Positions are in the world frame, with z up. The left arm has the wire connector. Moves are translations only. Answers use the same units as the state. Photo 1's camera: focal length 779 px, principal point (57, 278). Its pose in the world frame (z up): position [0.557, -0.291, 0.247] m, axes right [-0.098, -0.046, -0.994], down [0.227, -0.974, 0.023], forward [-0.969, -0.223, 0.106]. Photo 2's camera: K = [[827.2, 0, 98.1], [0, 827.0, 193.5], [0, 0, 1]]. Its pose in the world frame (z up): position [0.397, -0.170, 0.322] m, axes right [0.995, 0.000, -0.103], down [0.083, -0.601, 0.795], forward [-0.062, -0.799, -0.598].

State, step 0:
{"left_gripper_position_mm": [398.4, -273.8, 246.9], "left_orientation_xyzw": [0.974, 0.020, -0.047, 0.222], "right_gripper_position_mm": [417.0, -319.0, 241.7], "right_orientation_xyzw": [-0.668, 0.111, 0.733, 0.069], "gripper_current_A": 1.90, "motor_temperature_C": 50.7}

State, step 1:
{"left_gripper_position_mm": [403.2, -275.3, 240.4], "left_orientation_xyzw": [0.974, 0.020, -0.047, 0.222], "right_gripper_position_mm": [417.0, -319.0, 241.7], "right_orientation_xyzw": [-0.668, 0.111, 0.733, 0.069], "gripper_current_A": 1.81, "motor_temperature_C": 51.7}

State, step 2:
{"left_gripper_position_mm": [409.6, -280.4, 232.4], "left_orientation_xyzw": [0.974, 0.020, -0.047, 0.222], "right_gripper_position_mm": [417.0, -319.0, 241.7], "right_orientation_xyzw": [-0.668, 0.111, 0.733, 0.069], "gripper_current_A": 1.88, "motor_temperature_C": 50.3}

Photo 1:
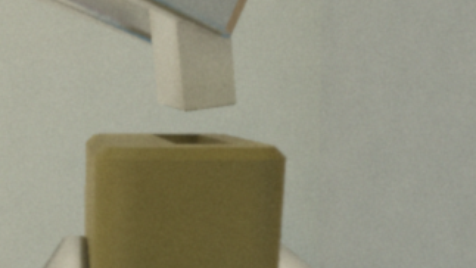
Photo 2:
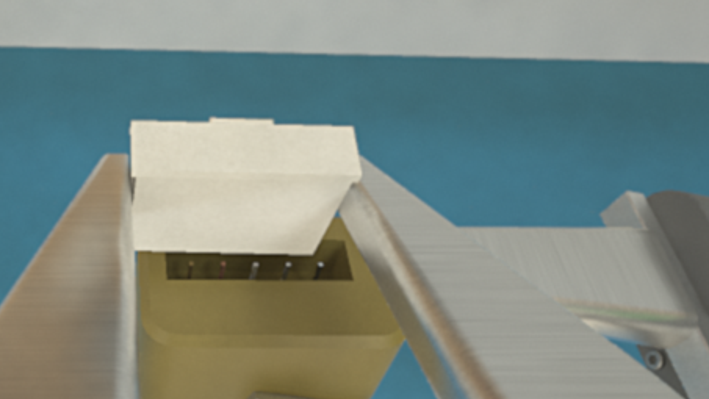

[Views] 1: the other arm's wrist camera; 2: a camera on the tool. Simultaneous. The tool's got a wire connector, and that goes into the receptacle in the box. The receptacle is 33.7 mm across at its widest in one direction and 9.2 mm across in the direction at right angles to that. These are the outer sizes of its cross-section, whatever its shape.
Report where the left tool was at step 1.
[403.2, -275.3, 240.4]
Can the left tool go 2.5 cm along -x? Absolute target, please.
[384.6, -280.4, 232.4]
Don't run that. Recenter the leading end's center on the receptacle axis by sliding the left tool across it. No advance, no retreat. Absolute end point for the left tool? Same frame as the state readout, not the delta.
[417.5, -280.3, 233.5]
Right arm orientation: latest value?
[-0.668, 0.111, 0.733, 0.069]
